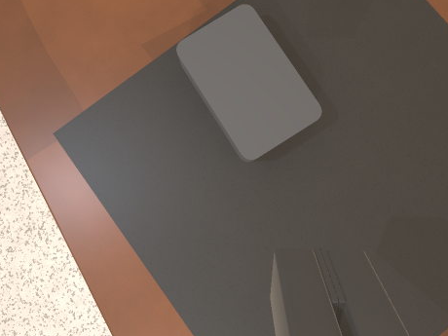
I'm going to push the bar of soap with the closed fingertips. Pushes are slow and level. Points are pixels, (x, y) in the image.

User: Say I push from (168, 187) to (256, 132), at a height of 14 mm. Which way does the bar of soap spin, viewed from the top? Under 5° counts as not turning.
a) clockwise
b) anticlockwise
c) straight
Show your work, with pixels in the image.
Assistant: In the image, it goes mostly right.
The center of mass is at (246, 85).
The push's line passes below the center of mass.
Pushing right, below the center of mass, turns it counterclockwise.
Answer: b
